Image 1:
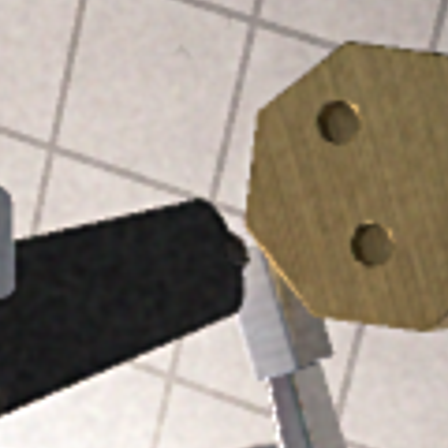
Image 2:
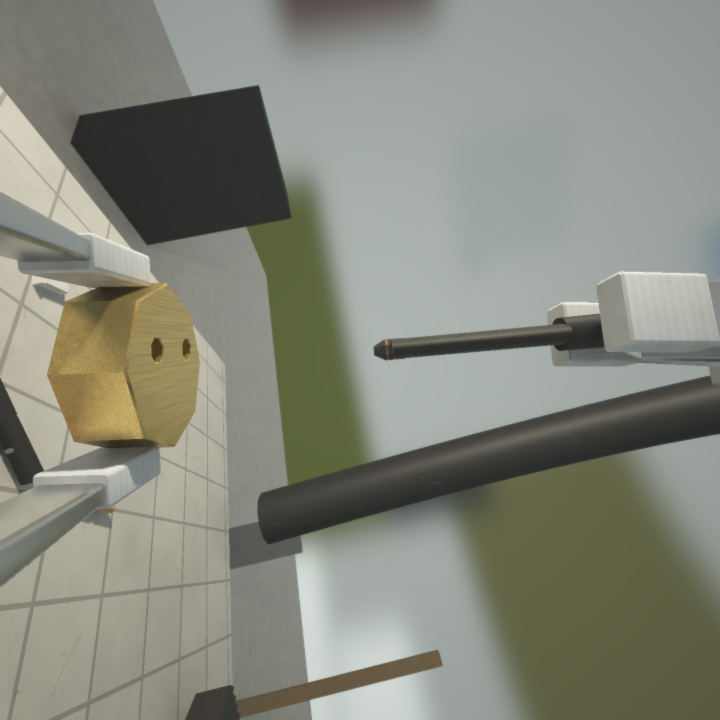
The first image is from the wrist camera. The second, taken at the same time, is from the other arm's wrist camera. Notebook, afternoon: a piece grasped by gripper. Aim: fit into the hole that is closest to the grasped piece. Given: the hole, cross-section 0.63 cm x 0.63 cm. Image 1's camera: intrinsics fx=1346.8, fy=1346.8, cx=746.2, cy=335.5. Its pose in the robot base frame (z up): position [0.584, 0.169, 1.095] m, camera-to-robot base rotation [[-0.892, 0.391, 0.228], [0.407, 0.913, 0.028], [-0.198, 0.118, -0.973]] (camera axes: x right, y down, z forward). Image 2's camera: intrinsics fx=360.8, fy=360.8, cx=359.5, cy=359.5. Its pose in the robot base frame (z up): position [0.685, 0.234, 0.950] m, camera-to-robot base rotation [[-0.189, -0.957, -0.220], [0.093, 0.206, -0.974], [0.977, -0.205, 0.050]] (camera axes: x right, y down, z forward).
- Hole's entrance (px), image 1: (371, 244)
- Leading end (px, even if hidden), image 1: (234, 250)
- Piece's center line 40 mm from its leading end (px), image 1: (25, 320)
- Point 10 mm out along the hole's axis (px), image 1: (350, 243)
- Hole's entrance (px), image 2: (157, 350)
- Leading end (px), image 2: (373, 351)
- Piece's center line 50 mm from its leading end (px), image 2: (568, 333)
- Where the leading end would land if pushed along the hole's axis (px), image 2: (153, 357)
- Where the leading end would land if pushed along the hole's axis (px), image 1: (385, 257)
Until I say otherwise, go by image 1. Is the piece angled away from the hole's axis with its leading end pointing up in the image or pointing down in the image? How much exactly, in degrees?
Up, 9°
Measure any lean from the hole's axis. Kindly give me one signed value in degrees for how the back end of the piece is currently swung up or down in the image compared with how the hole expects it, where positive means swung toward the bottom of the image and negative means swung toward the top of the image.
+9°
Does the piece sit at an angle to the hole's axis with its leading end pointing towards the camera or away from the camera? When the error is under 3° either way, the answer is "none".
none
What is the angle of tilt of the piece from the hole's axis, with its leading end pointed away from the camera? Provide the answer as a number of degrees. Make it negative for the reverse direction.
-1
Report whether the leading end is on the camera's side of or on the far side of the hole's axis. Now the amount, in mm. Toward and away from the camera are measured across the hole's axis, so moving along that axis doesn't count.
Camera's side, 2.3 mm
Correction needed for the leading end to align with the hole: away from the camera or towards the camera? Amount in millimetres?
Away, 2.3 mm
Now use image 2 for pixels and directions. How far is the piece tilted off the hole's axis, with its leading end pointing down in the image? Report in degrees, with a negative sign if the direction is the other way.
4
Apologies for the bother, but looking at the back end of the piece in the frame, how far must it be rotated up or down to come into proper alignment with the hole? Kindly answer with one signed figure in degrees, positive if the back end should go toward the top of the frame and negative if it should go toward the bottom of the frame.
-4°
